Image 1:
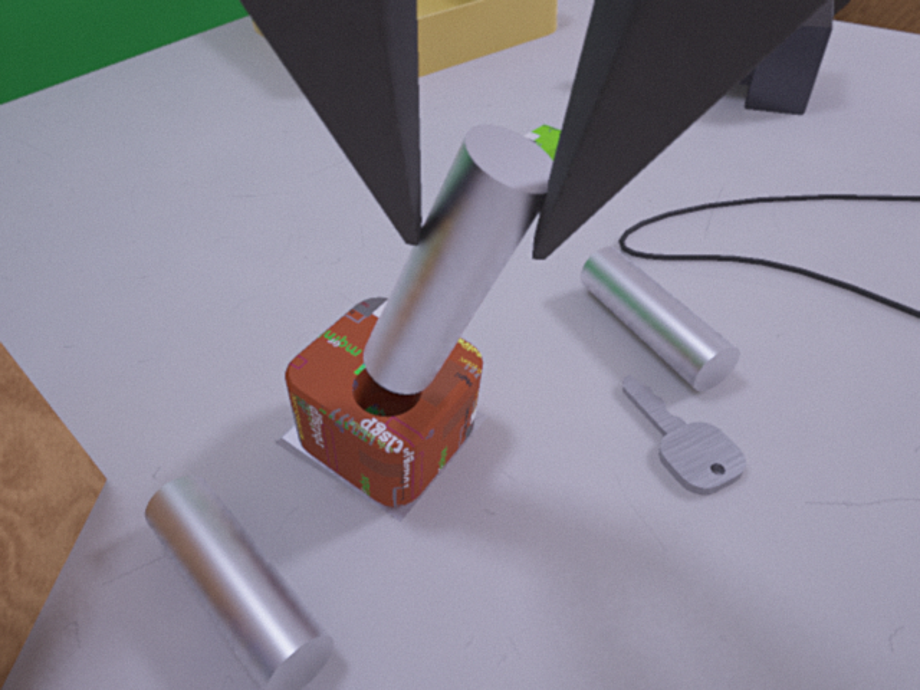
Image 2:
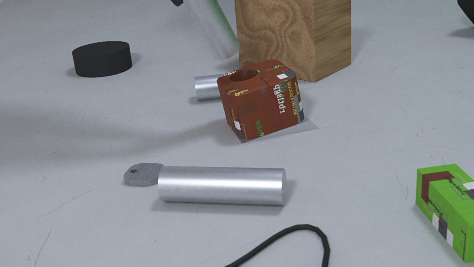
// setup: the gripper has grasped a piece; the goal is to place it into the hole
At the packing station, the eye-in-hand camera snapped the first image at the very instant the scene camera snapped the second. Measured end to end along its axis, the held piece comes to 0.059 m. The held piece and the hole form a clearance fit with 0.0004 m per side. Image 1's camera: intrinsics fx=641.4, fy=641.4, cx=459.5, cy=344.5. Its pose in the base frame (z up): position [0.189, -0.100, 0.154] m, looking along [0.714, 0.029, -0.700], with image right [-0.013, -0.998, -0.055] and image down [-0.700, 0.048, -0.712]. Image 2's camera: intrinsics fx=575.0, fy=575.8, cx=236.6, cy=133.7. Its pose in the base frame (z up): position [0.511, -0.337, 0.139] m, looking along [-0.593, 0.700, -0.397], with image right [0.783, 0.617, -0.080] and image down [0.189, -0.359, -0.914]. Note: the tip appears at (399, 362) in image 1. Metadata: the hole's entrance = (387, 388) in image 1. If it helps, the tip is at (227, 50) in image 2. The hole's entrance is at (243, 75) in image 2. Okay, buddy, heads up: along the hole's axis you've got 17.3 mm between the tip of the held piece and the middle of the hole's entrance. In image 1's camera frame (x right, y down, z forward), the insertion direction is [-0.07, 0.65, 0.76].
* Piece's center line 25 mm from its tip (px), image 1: (439, 291)
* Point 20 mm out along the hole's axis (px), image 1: (386, 336)
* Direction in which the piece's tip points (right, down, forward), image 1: [-0.38, 0.60, 0.70]
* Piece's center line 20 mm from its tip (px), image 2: (212, 24)
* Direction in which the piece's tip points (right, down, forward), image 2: [0.41, 0.68, 0.61]
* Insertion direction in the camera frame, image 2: [0.22, 0.88, 0.43]
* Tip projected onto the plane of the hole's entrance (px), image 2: (233, 77)
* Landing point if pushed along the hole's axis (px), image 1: (400, 405)
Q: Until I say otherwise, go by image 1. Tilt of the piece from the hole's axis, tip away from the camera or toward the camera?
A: Away
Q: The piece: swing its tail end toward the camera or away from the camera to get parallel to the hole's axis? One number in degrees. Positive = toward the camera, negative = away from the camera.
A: -2
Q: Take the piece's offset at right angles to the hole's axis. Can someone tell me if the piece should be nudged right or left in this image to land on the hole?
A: It should be nudged left.
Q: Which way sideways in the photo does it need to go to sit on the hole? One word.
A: left
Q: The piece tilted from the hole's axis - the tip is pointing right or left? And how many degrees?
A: Left, 19 deg
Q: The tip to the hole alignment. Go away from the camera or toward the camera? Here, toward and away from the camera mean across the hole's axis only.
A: Away
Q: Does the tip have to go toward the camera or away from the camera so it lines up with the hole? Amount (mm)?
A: Away, 5.5 mm
